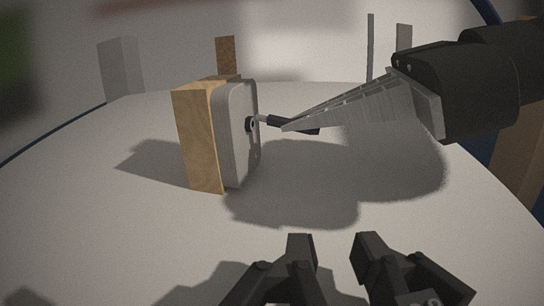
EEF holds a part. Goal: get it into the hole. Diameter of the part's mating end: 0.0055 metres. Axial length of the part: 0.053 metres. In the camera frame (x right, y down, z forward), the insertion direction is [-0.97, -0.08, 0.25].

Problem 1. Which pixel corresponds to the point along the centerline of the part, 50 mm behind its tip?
(316, 130)
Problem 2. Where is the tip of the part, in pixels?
(255, 116)
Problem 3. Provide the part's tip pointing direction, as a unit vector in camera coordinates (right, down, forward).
[-0.95, -0.23, 0.19]
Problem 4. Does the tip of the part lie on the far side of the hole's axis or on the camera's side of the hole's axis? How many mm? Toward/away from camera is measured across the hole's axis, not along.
Unclear from this view: probably between 5 mm to the camera's side and 6 mm to the far side. I'd look again from closer, or from another side.
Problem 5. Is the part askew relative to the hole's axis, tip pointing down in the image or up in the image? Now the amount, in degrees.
Up, 9°
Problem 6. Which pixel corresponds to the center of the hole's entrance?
(252, 124)
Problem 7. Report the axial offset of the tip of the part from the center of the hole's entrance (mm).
2 mm
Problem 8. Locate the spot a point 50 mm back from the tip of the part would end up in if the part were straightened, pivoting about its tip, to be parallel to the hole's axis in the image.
(317, 119)
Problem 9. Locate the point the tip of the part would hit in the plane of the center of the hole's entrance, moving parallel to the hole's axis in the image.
(253, 116)
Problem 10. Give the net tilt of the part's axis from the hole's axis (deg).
10°
